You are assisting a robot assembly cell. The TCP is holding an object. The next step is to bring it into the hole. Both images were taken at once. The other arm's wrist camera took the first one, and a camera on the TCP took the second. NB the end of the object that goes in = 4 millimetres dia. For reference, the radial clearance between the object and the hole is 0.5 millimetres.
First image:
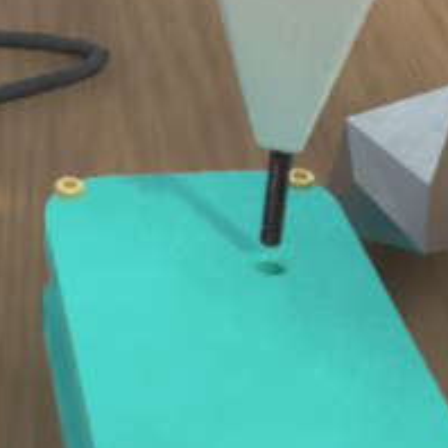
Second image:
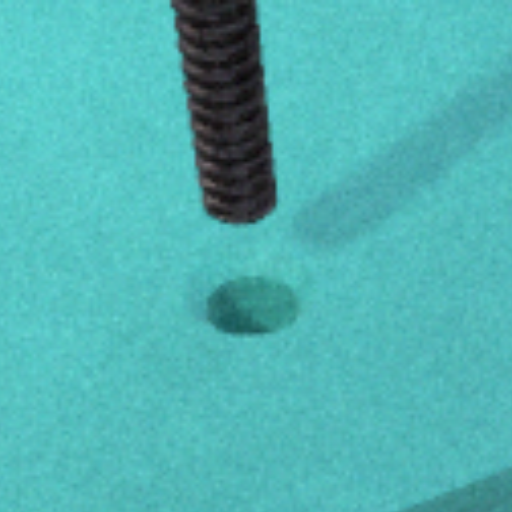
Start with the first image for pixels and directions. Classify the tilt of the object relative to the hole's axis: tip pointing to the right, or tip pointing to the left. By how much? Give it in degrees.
0°

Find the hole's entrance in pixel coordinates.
(270, 264)

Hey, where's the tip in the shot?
(270, 242)

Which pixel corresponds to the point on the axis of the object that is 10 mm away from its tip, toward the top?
(276, 192)

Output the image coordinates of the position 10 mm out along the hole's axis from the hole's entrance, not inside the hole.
(276, 215)

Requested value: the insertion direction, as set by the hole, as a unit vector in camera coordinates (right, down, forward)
[-0.03, 0.84, 0.53]

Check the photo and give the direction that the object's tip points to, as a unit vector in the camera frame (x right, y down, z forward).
[-0.03, 0.84, 0.53]

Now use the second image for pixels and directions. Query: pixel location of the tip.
(239, 202)

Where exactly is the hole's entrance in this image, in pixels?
(250, 291)

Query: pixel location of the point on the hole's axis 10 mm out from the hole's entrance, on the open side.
(225, 98)

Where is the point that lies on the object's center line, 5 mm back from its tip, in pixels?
(226, 102)

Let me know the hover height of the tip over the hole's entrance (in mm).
4 mm

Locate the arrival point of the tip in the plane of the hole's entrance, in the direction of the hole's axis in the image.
(250, 283)

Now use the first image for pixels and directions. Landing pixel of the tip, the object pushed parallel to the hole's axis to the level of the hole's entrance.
(267, 263)
